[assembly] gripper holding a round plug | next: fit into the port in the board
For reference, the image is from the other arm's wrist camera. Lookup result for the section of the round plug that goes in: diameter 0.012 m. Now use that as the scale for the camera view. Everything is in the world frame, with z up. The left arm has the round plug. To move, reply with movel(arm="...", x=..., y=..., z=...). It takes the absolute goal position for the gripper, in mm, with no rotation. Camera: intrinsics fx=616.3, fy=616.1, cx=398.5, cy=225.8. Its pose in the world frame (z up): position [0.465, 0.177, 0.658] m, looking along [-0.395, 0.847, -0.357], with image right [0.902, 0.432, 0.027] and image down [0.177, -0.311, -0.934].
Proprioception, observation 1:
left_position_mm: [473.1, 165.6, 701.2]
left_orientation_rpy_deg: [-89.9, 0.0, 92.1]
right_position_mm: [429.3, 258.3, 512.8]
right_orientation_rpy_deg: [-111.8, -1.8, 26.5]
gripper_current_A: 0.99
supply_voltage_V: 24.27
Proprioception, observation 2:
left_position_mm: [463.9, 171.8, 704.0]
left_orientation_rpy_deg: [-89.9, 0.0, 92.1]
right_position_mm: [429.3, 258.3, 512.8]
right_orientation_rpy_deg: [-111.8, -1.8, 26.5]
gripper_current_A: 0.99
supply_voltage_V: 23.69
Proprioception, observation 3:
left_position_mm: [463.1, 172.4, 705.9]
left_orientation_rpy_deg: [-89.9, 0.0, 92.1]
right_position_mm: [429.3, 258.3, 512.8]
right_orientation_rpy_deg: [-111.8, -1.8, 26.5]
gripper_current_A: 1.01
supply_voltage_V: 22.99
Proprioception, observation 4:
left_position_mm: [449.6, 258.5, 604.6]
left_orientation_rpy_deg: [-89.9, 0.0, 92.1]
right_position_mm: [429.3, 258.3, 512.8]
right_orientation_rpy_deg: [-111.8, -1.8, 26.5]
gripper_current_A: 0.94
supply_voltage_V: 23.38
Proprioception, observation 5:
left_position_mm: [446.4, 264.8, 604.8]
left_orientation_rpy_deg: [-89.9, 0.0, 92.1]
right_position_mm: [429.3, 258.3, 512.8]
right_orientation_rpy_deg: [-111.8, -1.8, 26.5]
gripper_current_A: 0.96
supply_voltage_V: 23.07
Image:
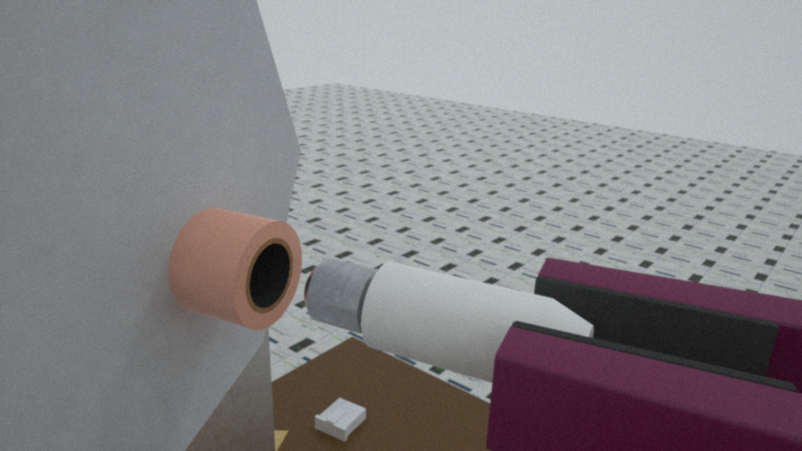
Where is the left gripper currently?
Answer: [446.4, 264.8, 604.8]
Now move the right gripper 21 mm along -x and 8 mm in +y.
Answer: movel(arm="right", x=408.3, y=266.3, z=512.8)
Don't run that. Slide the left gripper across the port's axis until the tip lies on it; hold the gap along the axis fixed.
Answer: movel(arm="left", x=446.4, y=260.6, z=607.3)
